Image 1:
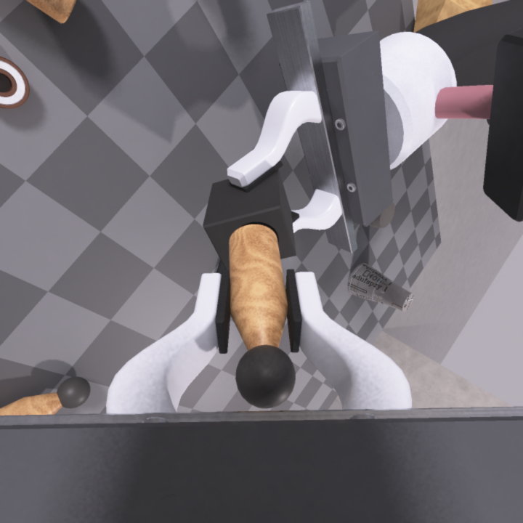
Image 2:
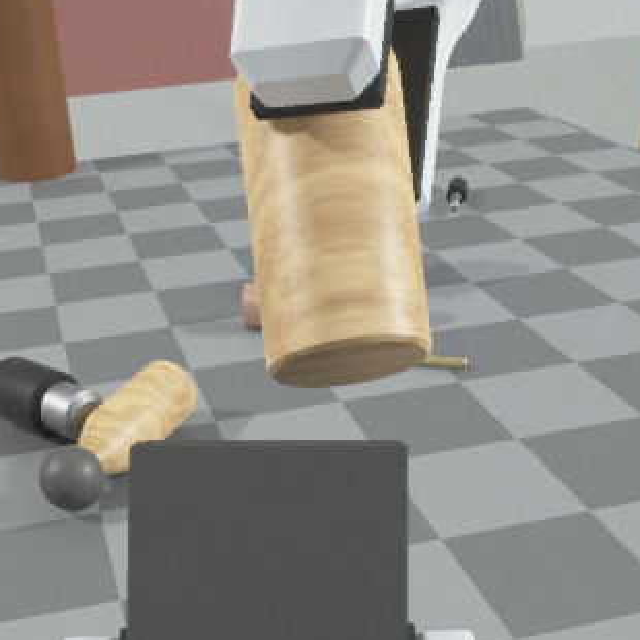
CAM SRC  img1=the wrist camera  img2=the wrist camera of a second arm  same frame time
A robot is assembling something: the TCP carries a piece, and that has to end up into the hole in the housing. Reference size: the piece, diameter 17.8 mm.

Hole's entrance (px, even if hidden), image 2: (275, 467)
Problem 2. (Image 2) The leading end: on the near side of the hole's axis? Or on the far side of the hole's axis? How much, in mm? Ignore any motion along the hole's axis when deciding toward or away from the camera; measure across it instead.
Near side, 1 mm
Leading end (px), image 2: (349, 366)
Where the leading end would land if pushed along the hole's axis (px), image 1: (253, 224)
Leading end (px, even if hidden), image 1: (253, 241)
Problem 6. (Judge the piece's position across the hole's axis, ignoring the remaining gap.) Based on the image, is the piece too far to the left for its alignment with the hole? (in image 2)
No
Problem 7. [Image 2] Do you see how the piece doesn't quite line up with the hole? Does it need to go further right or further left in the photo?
It needs to go further left.
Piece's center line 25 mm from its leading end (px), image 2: (322, 137)
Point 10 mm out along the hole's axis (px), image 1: (256, 256)
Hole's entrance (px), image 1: (256, 240)
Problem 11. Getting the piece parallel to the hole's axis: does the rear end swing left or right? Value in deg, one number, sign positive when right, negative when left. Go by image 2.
7
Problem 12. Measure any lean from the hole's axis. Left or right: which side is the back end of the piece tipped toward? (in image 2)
Left
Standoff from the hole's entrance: 11 mm
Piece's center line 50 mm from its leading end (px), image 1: (265, 373)
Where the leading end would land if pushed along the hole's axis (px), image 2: (348, 465)
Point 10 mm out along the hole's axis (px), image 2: (276, 377)
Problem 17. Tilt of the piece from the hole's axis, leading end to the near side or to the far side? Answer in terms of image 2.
Far side
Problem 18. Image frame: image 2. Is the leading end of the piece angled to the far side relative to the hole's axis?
Yes
